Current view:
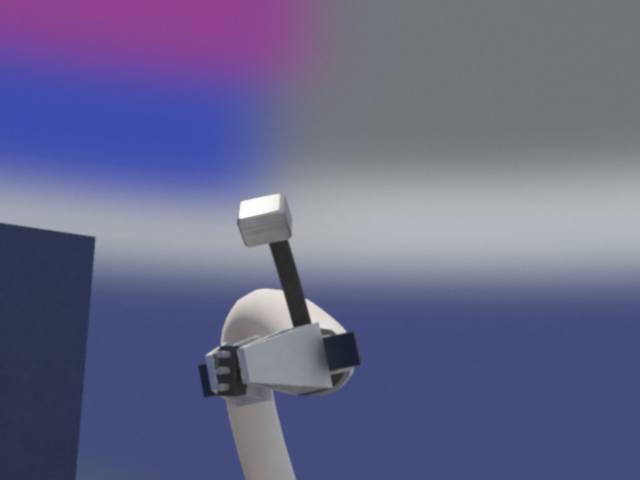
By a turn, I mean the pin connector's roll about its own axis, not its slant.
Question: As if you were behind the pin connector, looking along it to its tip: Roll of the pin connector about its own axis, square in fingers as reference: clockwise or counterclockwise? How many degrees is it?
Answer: counterclockwise, 13°
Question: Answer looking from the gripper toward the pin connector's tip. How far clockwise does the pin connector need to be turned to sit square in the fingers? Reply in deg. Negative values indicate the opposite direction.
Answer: 13
